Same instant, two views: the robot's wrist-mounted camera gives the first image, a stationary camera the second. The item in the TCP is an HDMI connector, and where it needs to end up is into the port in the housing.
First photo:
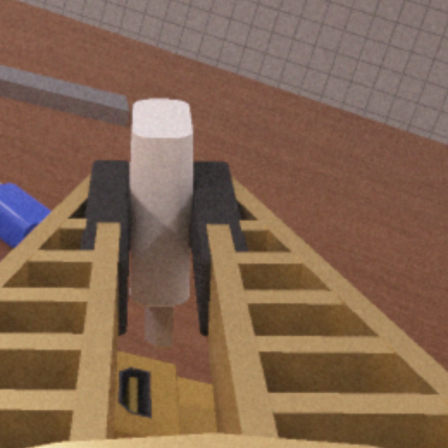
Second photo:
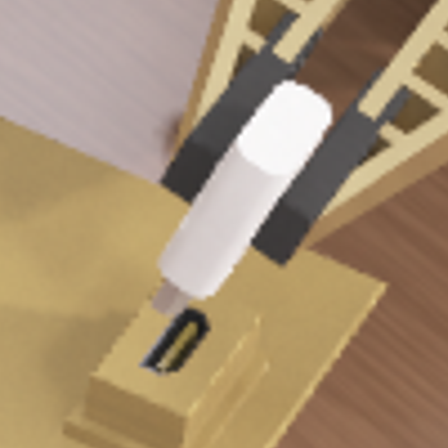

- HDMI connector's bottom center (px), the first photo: (157, 325)
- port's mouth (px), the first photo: (134, 390)
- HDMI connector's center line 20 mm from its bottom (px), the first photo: (159, 218)
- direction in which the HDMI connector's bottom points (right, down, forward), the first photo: [-0.01, 0.92, 0.39]
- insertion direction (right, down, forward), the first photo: [-0.26, 0.91, 0.31]
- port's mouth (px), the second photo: (178, 342)
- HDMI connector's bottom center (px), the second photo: (181, 288)
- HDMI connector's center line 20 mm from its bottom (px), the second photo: (236, 204)
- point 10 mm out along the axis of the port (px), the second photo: (187, 296)
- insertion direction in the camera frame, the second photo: [-0.01, 0.62, 0.78]
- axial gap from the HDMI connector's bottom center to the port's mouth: 12.4 mm
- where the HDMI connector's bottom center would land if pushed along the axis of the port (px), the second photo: (170, 345)
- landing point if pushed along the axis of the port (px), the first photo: (138, 387)
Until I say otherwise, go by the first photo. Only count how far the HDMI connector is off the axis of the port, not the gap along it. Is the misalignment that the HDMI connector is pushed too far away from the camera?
Yes
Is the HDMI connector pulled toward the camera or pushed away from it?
pushed
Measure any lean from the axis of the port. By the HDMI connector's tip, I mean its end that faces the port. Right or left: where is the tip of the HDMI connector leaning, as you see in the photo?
right
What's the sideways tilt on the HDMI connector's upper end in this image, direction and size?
Left, 14°
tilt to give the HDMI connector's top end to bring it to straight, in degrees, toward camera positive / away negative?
-6°
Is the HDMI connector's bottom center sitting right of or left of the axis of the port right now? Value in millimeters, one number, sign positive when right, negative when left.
0.5
